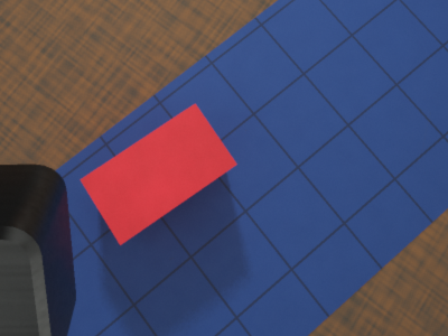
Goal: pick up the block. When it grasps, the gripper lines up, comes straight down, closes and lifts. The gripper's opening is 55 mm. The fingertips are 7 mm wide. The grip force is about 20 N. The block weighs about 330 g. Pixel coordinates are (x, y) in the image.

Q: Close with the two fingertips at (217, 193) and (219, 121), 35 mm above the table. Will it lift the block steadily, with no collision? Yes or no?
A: No
